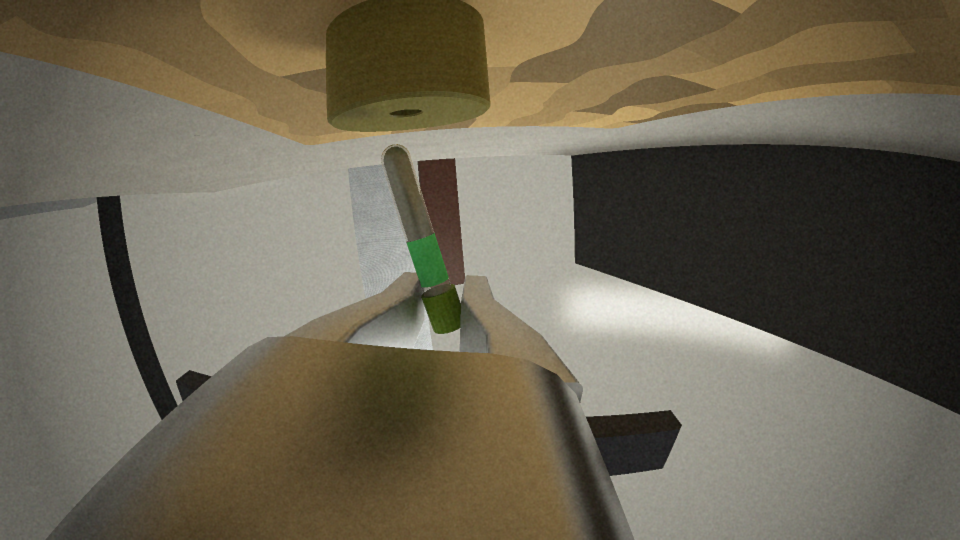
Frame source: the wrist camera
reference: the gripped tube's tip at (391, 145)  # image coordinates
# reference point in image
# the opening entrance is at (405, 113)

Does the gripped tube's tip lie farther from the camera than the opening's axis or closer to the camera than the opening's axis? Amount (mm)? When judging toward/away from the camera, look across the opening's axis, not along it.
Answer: 4 mm farther

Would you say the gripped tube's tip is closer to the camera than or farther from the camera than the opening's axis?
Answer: Farther

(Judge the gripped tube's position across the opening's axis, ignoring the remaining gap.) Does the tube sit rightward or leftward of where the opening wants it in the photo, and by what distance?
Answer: Leftward, 5 mm

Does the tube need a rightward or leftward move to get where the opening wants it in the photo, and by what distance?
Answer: Rightward, 5 mm

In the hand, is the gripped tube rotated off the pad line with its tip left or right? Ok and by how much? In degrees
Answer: 19° left

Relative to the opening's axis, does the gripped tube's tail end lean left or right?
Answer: Right
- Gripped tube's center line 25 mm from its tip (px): (412, 213)
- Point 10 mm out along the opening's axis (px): (407, 142)
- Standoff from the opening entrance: 10 mm
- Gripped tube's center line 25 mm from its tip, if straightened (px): (398, 216)
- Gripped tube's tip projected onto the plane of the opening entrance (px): (389, 117)
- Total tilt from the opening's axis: 12°
